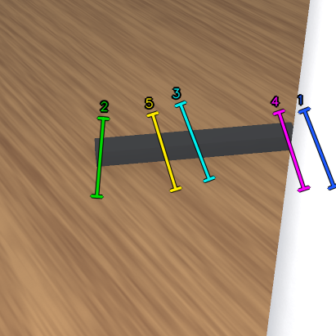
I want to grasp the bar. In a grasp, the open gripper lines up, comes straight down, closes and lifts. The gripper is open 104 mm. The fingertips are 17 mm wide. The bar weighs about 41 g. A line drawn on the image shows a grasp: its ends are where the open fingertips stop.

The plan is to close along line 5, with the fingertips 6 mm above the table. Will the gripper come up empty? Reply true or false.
false
